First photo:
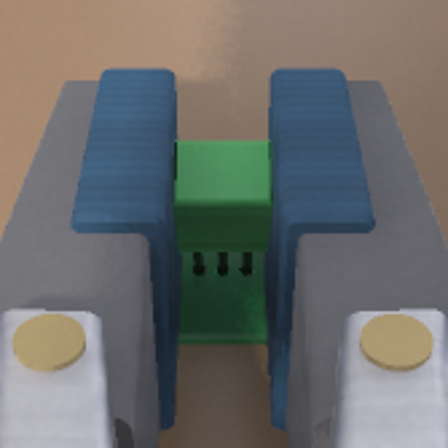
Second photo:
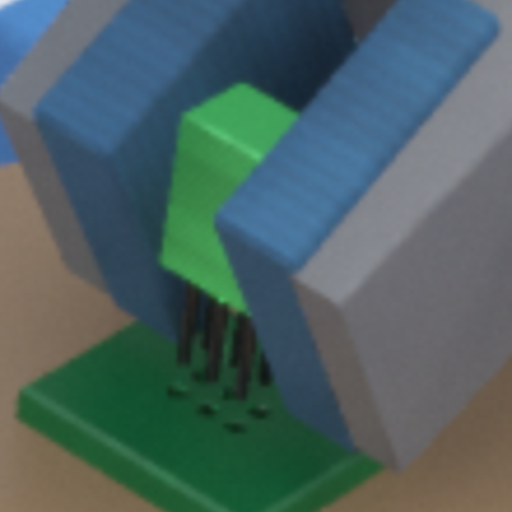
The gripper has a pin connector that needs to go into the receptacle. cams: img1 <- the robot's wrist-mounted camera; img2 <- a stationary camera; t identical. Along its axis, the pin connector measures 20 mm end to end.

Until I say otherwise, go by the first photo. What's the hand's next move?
It's lined up and straight, so guide it straight in.
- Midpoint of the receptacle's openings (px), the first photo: (222, 258)
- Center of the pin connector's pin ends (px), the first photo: (222, 251)
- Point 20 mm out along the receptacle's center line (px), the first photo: (224, 183)
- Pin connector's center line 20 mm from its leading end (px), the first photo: (222, 172)
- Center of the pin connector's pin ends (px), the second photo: (223, 371)
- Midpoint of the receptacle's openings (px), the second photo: (218, 401)
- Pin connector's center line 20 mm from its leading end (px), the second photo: (261, 126)
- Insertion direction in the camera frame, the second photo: [-0.13, 0.87, 0.47]
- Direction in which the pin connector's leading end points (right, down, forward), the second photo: [-0.14, 0.87, 0.48]
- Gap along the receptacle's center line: 2 mm
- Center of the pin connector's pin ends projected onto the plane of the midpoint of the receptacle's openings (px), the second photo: (219, 401)
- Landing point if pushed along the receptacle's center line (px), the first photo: (222, 259)
